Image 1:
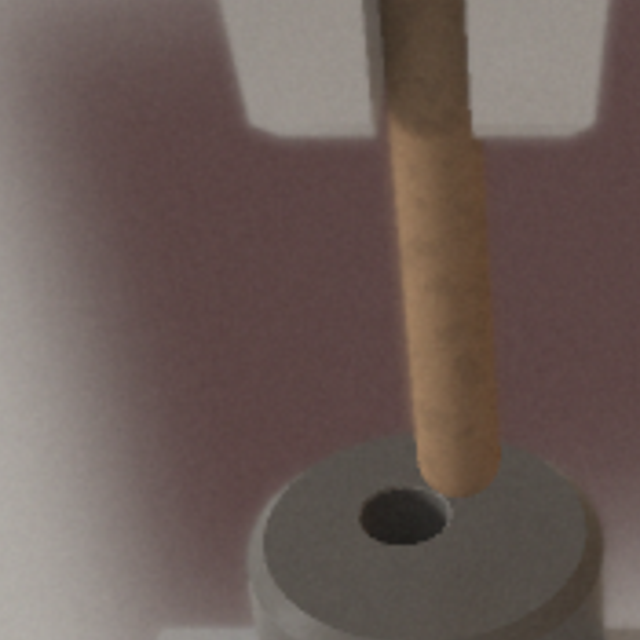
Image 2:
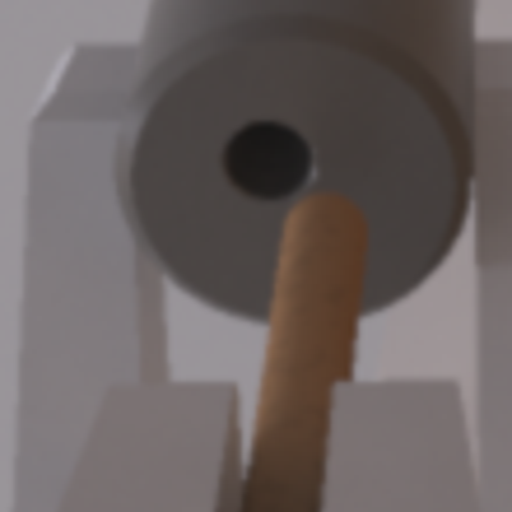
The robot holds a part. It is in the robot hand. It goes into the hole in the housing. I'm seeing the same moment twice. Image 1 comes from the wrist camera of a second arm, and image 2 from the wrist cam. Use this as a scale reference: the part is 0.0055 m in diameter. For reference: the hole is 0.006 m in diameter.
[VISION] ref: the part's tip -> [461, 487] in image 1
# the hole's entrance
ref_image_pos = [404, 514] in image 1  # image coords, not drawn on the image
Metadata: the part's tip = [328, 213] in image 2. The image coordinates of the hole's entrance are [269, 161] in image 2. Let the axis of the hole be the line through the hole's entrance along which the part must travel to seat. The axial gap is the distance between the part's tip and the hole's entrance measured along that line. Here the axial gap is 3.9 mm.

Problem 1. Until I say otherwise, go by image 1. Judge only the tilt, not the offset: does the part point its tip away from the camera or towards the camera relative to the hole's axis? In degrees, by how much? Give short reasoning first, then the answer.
If it were straight, the part would be seen about 50° from end-on
It's seen about 50° from end-on
Its back end leans 50 - 50 = 0°
Answer: 0°

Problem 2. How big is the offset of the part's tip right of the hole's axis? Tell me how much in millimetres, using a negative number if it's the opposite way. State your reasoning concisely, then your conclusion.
Tip at [461, 487], hole at [404, 514]
Gap along the axis ≈ 3.9 mm
Pushed straight in, it lands at [463, 532]
Its miss has a component of 57.7 px right
Scale that way ≈ 14.66 px/mm
Offset = 57.7 / 14.66 = 3.9 mm
Answer: 3.9

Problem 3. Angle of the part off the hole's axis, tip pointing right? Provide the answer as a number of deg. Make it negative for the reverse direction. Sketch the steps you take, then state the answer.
Tip at [461, 487]
30 mm back along its center line: [433, 95]
If it were straight, that would be at [440, 95]
The difference has a component of 7.1 px left
At about 17.03 px/mm, that's 7.1 / 17.03 = 0.4 mm
Its back end leans asin(0.4 / 30) = 1° that way, so its tip points right
Answer: 1

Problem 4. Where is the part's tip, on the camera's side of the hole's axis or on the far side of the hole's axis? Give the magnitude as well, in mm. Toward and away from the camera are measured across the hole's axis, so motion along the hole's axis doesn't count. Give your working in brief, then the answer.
Image 1: tip at [461, 487], hole at [404, 514]
Image 2: tip at [328, 213], hole at [269, 161]
Let g be the gap along the axis, d the offset away from image 1's camera, and s the offset to the right in image 1
s ≈ 3.9 mm
In image 1 it looks 1.5 mm out along the axis: 0.76 g + 0.65 d - 0.01 s = 1.5
In image 2 it looks 2.8 mm out along the axis: 0.49 g - 0.84 d - 0.24 s = 2.8
Solving: g = 3.9 mm, d = -2.2 mm
Answer: Camera's side, 2.2 mm
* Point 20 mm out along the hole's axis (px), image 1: [387, 273]
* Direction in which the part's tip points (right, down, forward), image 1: [0.01, 0.78, 0.62]
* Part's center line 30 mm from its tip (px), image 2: [295, 472]
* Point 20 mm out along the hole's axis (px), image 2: [247, 318]
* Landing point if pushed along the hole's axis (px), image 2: [331, 184]

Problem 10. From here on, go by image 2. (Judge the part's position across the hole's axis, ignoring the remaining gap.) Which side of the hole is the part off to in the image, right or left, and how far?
Right, 4.4 mm

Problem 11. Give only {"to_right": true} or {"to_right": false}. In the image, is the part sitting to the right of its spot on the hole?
{"to_right": true}

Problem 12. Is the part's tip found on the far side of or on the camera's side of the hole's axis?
Far side

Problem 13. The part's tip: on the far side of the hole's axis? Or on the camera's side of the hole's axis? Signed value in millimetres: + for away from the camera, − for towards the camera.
1.2
